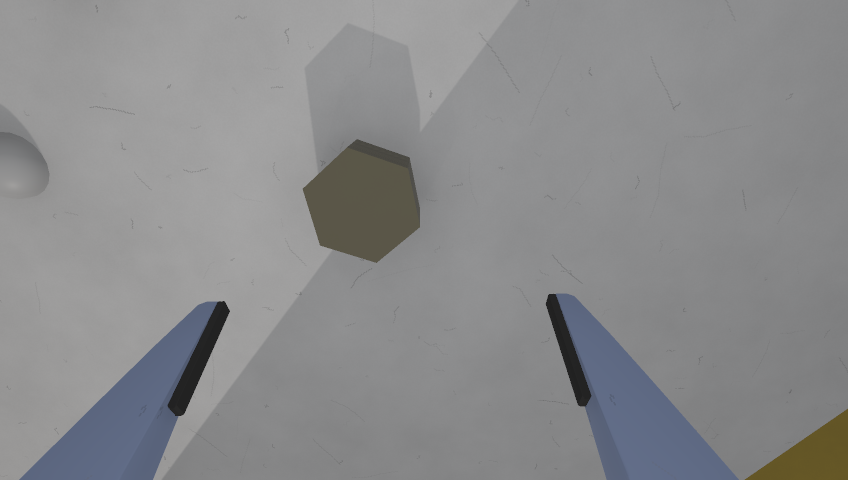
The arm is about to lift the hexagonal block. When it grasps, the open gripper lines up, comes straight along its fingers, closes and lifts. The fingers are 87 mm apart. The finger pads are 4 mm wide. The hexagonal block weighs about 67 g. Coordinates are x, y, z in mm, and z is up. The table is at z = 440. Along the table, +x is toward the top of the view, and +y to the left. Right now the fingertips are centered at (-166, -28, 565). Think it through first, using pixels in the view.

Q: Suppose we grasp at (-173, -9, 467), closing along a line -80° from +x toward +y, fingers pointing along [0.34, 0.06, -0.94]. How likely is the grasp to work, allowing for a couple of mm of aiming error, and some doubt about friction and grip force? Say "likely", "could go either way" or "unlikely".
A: Open fingertips: (282, 232) and (449, 203)
Their height above the table: 27 mm
Way in: clear.
The fingers overlap it by 6 mm from their tips.
Width at the pads: 51 mm
Once gripped, the pads press on it head-on.
Weight: about 67 g
Center of mass: (366, 199)
The pads can hold that.
Answer: likely
